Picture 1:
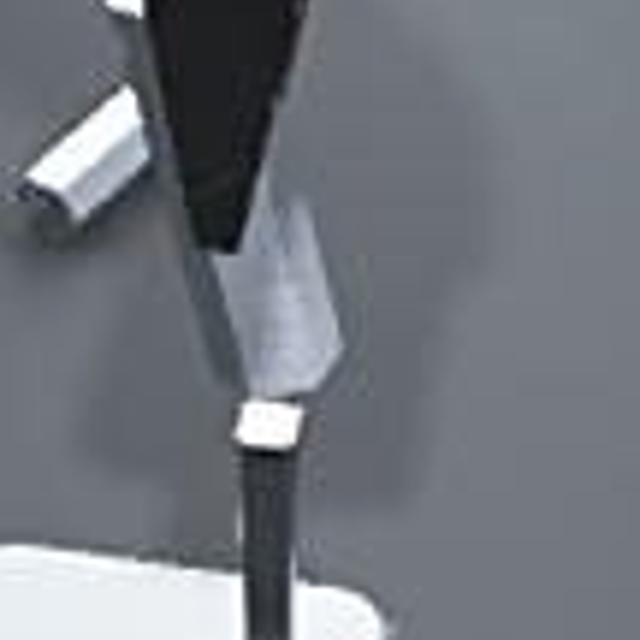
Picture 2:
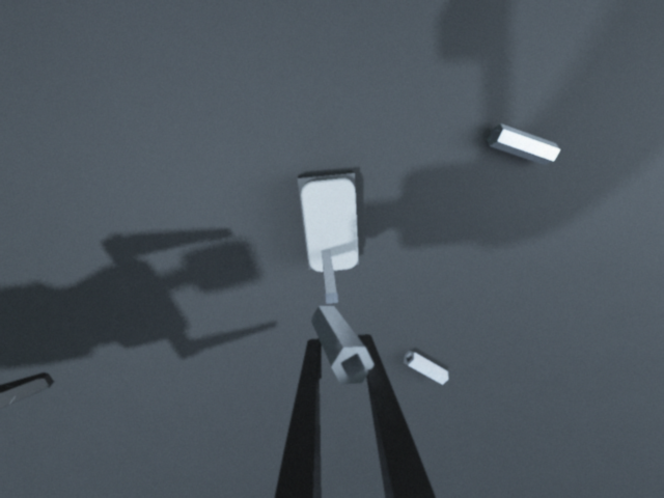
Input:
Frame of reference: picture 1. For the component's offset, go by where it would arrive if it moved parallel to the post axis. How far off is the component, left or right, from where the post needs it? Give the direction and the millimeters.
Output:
1.3 mm right

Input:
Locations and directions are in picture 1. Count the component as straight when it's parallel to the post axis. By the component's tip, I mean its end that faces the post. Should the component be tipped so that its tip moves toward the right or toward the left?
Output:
Its tip should move toward the left.

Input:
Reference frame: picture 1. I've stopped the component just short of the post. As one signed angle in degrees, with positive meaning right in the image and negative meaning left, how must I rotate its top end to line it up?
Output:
13°

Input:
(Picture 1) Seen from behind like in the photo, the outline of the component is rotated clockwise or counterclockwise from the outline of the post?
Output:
counterclockwise

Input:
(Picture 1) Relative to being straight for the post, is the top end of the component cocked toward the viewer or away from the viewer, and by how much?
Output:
Away from the viewer, 13°

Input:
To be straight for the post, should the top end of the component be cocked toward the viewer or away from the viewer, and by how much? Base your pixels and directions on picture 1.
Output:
Toward the viewer, 13°

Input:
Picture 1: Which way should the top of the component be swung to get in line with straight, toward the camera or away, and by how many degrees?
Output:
Toward the camera, 13°

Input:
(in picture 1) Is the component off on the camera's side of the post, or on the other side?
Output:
the camera's side

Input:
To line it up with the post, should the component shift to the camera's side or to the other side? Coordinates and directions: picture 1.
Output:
the other side

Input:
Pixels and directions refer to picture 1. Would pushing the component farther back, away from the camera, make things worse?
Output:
No
